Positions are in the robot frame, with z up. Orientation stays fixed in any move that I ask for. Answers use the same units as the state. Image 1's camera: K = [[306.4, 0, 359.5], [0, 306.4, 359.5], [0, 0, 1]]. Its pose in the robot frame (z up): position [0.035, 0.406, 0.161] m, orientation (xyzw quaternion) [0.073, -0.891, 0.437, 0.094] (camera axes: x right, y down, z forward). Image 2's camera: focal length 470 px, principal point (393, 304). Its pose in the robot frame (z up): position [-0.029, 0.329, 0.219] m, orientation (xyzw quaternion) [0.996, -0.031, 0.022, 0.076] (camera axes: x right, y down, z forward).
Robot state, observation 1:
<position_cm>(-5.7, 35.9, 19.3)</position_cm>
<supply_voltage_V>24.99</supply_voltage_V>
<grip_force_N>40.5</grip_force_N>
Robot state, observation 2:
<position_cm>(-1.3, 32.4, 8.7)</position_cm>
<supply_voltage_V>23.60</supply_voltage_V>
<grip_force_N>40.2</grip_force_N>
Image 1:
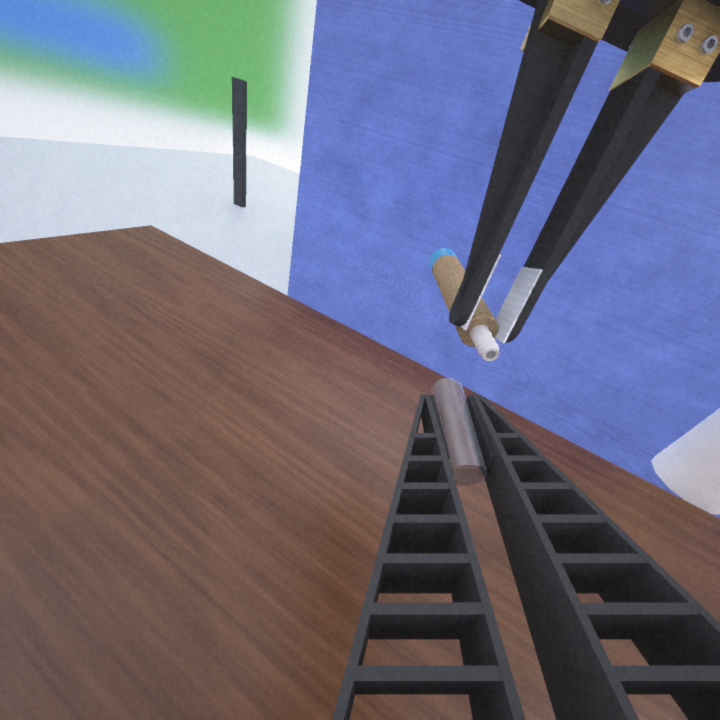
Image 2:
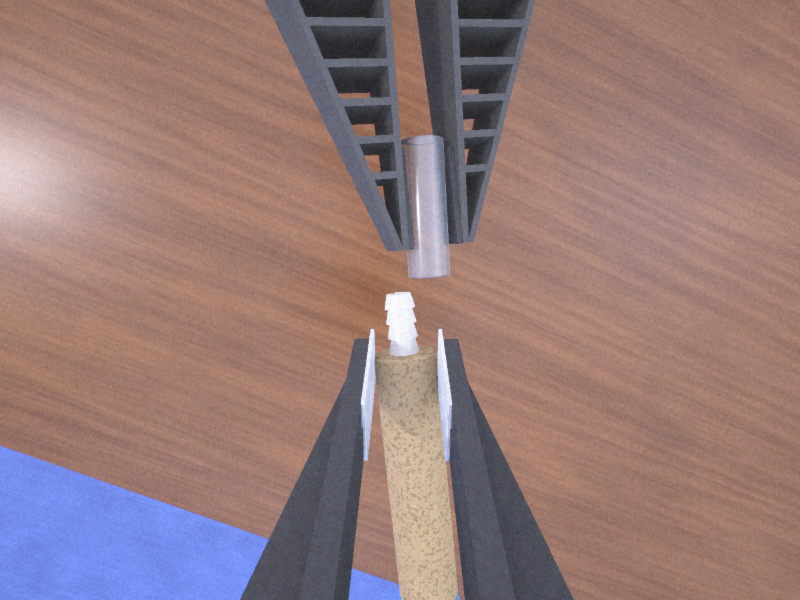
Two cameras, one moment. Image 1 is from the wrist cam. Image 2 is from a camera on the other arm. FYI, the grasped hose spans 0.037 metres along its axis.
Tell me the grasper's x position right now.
-1.3
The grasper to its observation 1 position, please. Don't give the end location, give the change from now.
(-4.4, 3.5, 10.6)
